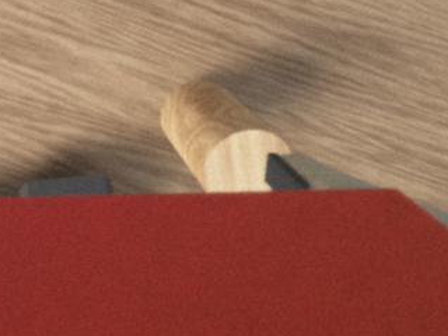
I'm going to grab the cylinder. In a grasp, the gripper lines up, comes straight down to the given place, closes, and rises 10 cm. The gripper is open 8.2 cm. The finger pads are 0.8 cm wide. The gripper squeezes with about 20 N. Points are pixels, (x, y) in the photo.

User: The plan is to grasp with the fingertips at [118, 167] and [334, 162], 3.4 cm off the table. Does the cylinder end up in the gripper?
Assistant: Yes
